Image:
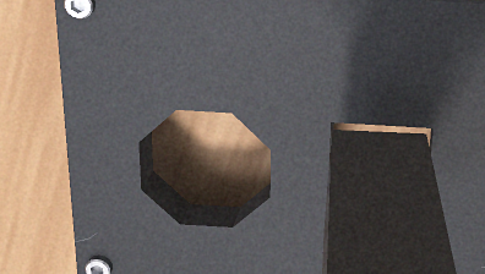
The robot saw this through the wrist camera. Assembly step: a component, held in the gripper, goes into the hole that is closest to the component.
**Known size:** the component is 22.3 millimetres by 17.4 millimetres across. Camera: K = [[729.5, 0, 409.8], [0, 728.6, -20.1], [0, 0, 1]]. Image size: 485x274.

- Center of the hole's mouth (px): (378, 180)

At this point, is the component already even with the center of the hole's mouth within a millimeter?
No

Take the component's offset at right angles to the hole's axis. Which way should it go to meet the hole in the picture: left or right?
Right

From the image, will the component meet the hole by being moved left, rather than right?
No
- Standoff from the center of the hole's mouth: 17.6 mm
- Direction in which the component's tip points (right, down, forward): [-0.09, -0.30, 0.95]
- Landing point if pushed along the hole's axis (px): (378, 136)

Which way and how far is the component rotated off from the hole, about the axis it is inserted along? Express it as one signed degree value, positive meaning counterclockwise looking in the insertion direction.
-2°

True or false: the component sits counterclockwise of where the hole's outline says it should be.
False.

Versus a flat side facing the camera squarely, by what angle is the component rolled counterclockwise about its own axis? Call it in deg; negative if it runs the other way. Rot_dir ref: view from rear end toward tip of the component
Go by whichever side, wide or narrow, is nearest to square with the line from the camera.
-8
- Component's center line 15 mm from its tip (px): (377, 233)
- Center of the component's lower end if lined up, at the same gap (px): (374, 231)

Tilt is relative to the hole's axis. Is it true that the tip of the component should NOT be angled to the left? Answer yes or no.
yes

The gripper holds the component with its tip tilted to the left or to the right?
The tip is tilted to the left.

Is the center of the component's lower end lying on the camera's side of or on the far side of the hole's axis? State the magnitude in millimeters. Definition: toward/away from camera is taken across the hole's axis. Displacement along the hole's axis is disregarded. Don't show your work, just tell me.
10.6 mm to the camera's side

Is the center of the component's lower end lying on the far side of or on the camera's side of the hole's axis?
Camera's side
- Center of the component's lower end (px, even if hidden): (374, 182)
